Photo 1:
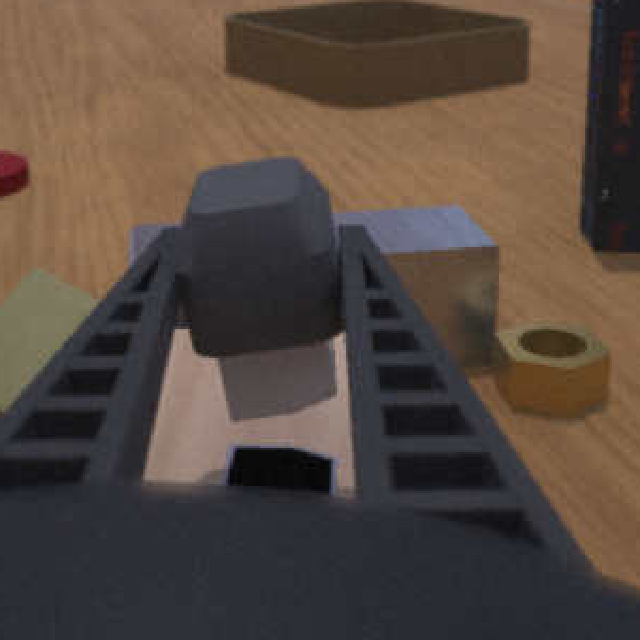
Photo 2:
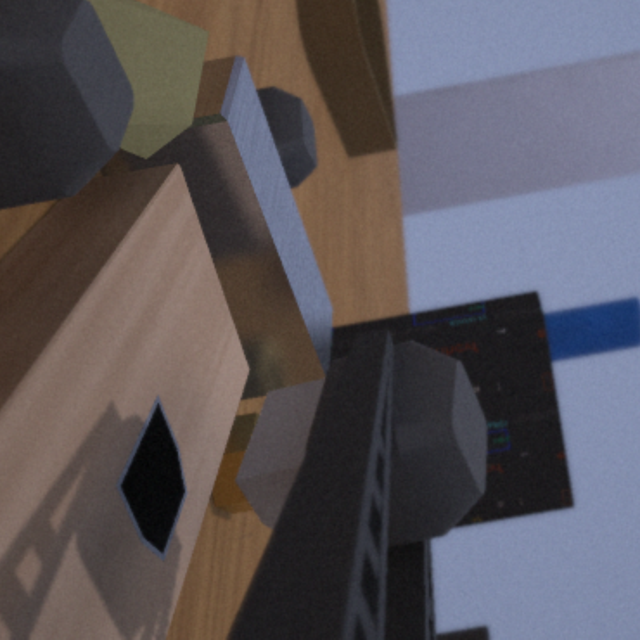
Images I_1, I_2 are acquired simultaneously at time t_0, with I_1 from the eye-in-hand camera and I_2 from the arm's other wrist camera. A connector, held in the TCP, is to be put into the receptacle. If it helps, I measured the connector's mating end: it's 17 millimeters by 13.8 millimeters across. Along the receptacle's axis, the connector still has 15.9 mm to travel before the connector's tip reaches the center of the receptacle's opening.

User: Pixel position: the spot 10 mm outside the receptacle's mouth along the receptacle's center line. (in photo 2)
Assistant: (228, 470)
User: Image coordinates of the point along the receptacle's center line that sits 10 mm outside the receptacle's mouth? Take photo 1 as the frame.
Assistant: (276, 417)
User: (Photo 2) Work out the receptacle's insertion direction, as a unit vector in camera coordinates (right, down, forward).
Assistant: [-0.98, 0.18, 0.02]
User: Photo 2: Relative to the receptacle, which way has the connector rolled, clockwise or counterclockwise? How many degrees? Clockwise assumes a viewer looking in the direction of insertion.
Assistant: 3.8 degrees counterclockwise
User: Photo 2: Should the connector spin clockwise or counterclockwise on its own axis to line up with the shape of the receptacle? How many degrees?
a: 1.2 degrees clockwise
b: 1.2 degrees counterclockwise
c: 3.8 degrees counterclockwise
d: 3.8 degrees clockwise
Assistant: d
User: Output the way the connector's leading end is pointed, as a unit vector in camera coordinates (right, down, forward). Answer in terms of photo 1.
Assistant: [0.17, 0.92, 0.36]
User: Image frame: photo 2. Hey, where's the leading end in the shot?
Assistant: (272, 469)
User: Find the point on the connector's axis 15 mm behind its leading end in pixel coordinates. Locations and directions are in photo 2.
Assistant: (372, 447)
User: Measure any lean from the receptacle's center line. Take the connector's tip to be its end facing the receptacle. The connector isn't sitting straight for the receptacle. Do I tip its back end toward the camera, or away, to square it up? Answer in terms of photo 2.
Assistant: Away
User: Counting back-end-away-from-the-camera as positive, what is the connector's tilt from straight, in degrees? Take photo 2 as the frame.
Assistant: -10.7 degrees
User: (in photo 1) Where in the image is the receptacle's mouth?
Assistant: (278, 482)
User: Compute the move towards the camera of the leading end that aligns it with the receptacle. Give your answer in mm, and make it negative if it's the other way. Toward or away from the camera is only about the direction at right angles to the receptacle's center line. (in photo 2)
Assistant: 0.8
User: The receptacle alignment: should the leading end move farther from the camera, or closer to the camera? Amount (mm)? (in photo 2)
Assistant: 0.8 mm closer
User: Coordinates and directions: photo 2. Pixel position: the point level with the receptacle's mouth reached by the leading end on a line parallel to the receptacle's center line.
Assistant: (160, 489)
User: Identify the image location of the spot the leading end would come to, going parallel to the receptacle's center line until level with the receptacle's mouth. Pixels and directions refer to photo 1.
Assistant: (287, 482)
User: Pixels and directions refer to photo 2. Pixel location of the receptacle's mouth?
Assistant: (157, 482)
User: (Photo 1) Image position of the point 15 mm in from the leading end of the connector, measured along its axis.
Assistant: (265, 281)
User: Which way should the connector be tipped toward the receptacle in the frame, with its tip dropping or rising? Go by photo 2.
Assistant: rising
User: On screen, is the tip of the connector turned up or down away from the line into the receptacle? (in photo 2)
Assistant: down
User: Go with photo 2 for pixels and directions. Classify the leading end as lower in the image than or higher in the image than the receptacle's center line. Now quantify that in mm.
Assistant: 1.0 mm lower
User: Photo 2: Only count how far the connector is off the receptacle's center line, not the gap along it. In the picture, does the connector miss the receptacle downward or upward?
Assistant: It misses downward in the picture.
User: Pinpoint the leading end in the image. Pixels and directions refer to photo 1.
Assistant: (285, 378)
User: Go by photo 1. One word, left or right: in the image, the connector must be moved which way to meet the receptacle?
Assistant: left
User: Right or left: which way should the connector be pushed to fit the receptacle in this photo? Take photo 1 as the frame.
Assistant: It should be pushed to the left.
